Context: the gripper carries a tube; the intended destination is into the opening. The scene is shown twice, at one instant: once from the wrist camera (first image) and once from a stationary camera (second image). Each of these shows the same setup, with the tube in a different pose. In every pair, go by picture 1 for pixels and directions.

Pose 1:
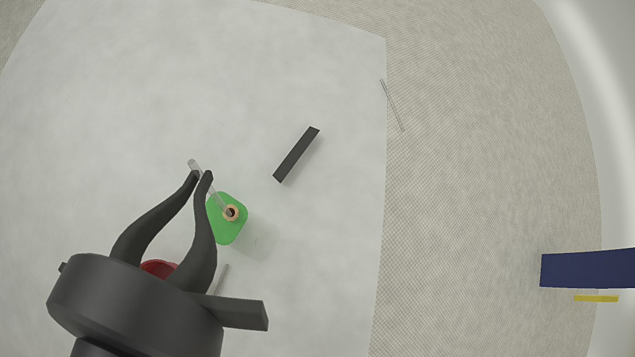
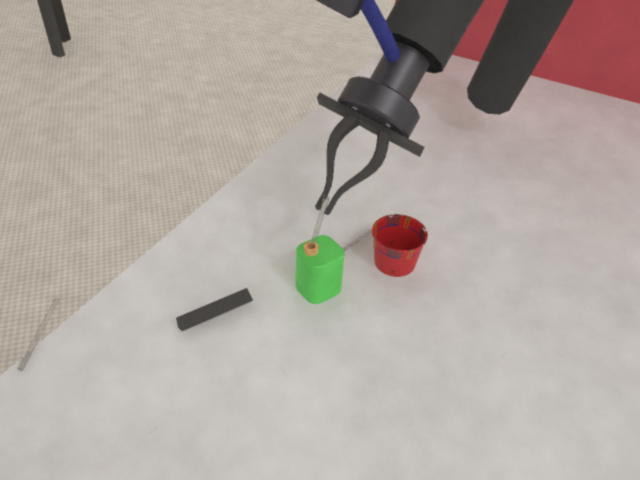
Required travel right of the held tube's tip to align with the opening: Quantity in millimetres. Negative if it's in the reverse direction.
1.1
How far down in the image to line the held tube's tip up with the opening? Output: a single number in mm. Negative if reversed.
-2.1
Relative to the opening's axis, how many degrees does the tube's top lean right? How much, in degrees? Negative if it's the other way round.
-14
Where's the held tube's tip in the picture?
(229, 214)
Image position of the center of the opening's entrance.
(230, 212)
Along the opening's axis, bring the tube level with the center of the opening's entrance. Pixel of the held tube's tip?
(229, 214)
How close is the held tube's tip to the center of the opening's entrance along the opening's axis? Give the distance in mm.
3.2 mm

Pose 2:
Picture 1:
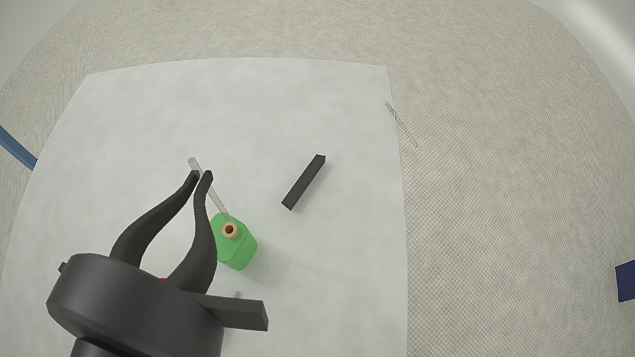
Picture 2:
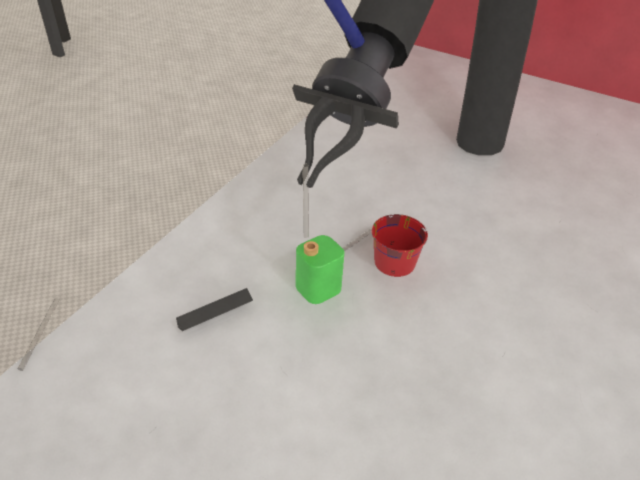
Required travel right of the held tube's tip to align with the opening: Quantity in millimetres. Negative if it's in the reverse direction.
-3.5
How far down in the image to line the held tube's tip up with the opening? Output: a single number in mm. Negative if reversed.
5.4
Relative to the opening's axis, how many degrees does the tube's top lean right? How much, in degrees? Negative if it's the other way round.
0
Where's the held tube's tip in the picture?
(228, 218)
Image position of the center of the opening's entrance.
(229, 229)
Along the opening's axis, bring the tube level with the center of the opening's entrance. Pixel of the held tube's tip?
(233, 224)
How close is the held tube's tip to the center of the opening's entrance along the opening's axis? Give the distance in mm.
16.9 mm

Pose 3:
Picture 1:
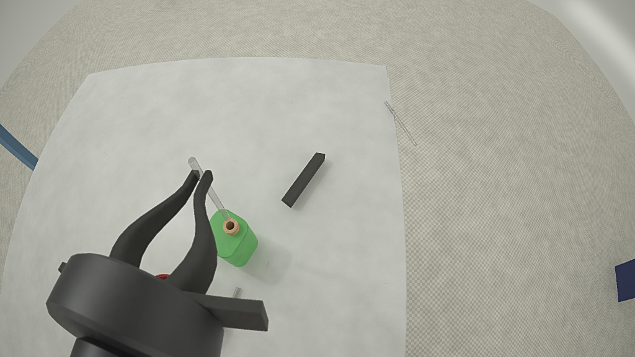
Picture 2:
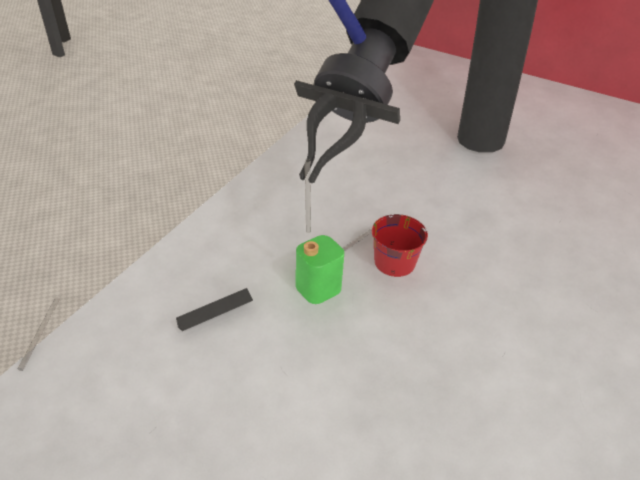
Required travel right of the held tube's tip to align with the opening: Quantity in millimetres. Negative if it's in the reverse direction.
-3.5
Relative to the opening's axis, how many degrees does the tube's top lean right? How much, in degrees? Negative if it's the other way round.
0
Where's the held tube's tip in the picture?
(228, 219)
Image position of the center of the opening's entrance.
(230, 225)
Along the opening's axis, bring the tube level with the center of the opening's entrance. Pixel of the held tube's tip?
(233, 225)
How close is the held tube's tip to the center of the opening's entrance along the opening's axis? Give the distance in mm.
19.4 mm

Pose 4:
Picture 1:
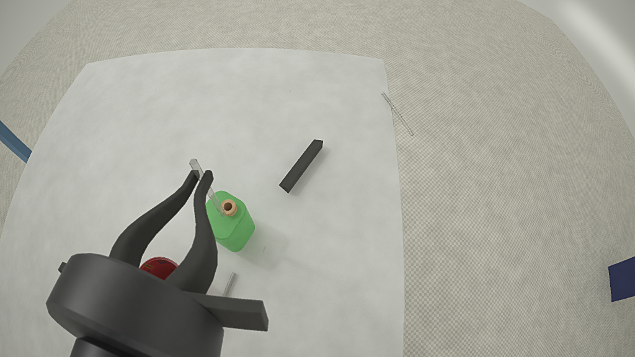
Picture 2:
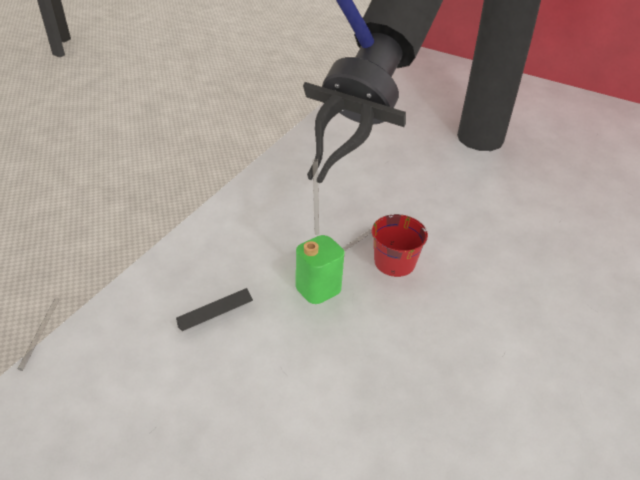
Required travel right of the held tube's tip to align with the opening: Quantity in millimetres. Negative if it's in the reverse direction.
0.8
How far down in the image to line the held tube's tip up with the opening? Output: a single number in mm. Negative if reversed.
-11.1
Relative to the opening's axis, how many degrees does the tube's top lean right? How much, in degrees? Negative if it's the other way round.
3
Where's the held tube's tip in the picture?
(222, 214)
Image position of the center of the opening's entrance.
(227, 206)
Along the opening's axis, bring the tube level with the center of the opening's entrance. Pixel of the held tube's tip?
(225, 217)
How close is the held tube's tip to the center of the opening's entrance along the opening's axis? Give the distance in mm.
9.3 mm

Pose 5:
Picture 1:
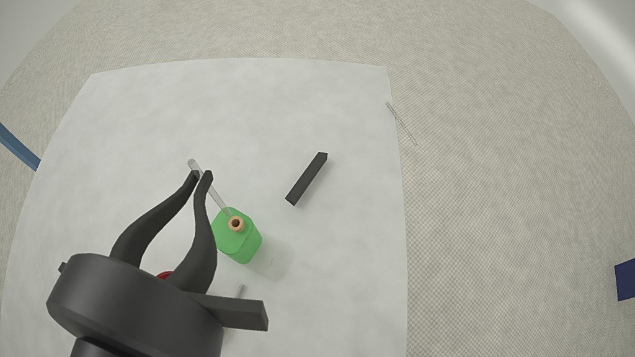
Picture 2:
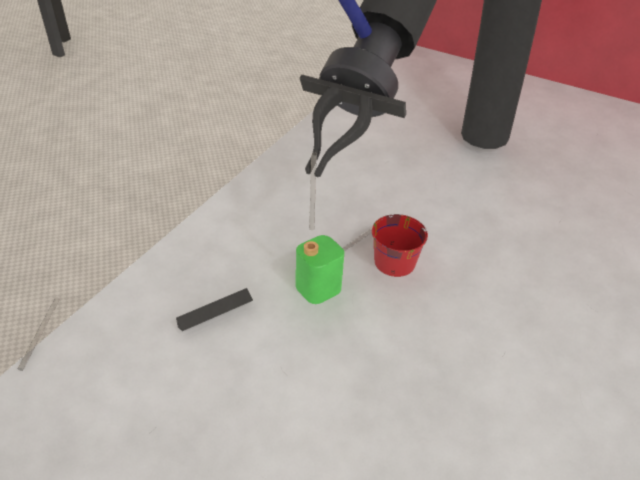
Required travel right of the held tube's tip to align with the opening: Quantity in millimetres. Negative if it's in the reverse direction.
0.0
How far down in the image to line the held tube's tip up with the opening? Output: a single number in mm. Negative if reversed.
0.0
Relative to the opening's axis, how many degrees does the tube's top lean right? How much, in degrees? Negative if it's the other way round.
0
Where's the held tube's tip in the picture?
(229, 214)
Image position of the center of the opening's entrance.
(235, 222)
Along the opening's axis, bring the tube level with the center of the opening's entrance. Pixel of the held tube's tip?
(235, 222)
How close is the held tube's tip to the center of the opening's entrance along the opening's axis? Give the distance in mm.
24.2 mm
